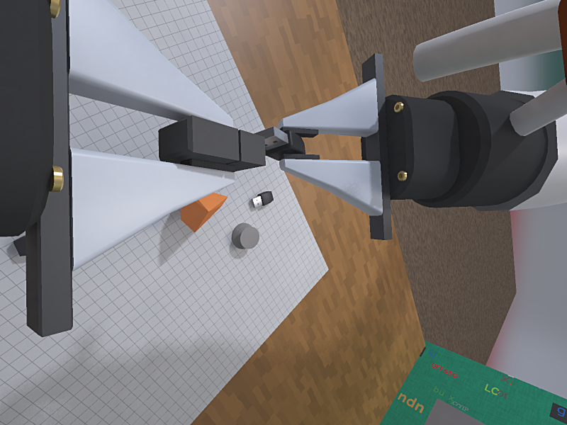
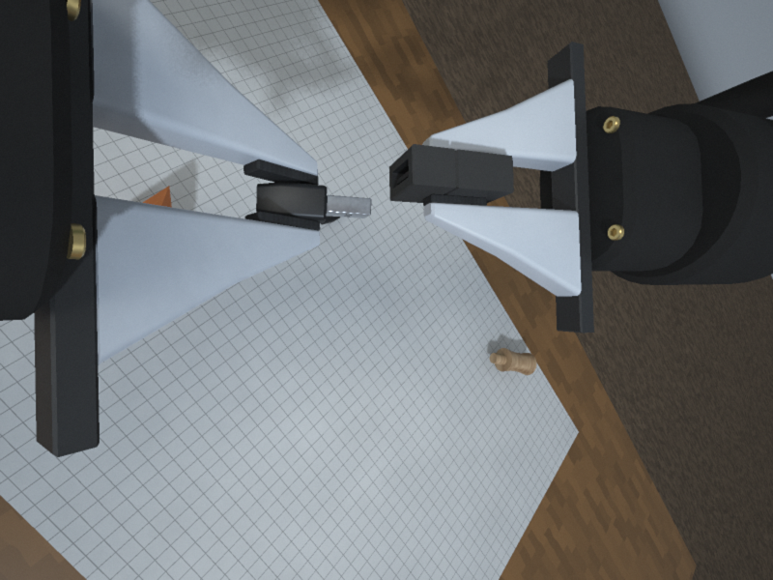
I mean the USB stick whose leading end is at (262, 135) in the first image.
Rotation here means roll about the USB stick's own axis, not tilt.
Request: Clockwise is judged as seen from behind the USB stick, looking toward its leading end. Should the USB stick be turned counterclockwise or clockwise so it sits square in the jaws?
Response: counterclockwise
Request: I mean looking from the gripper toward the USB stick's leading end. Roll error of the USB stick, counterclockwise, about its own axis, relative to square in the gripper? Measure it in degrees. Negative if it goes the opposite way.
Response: -7.3
